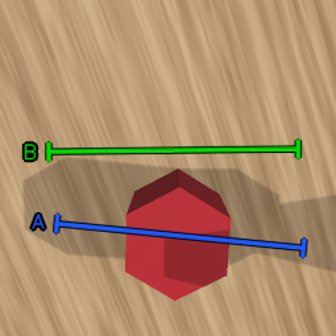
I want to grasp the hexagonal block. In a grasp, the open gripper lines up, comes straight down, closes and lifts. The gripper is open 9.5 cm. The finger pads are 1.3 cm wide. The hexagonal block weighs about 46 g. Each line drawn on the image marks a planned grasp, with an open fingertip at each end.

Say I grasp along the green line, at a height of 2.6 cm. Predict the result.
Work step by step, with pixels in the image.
Open fingertips: [48, 151] and [298, 148]
Way in: clear.
Between the pads: nothing. They close 0.5 cm to the side of it.
Answer: The fingers miss it, and close on air.
